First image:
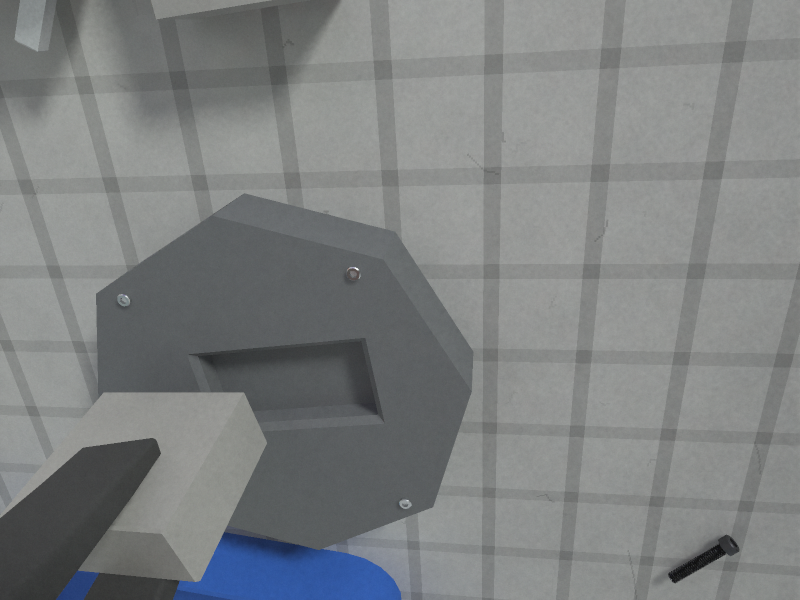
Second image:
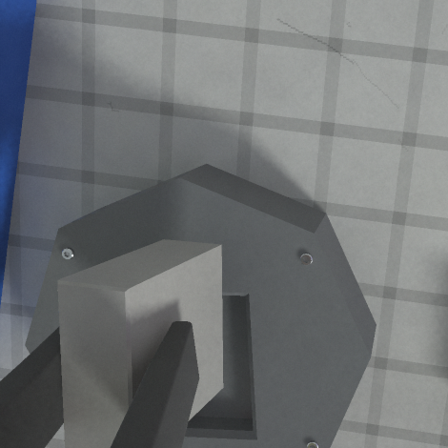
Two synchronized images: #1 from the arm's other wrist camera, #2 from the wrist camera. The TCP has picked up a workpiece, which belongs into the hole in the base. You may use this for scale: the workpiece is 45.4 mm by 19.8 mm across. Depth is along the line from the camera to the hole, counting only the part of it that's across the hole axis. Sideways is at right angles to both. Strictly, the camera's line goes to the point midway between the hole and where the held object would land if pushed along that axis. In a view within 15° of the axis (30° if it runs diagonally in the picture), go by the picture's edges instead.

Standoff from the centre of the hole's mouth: 12.4 mm
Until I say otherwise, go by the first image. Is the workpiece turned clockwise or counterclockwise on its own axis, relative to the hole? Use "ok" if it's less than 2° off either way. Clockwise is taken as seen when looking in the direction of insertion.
ok
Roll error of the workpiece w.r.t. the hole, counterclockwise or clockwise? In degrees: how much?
Clockwise, 1°
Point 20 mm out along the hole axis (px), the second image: (186,403)
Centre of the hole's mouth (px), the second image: (210,367)
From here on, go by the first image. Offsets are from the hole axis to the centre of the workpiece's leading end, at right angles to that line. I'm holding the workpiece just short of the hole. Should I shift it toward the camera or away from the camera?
I should shift it toward the camera.
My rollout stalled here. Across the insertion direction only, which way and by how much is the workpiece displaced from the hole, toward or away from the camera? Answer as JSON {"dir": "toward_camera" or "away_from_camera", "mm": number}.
{"dir": "away_from_camera", "mm": 17.0}
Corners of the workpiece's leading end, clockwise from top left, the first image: (107,392), (243,392), (265,439), (135,436)
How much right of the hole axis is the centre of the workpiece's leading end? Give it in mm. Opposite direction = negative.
-20.1
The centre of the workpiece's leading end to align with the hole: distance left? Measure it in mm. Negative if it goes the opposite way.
-20.1
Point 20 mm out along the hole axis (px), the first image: (263,431)
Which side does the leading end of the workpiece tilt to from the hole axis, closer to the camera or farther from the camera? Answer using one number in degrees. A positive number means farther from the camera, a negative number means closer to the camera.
-11
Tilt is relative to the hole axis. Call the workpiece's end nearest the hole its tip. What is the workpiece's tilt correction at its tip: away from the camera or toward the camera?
The tip needs 11° away from the camera.
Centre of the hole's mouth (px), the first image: (286,389)
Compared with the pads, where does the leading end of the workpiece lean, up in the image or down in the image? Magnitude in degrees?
Up, 14°
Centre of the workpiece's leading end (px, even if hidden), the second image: (194,312)
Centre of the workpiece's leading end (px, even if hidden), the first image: (186,415)
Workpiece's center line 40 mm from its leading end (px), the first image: (103,541)
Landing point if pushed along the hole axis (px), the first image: (204,391)
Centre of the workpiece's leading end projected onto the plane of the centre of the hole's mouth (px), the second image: (209,295)
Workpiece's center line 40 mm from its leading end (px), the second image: (101,372)
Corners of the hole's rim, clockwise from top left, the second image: (168,296), (243,298), (251,434), (180,431)
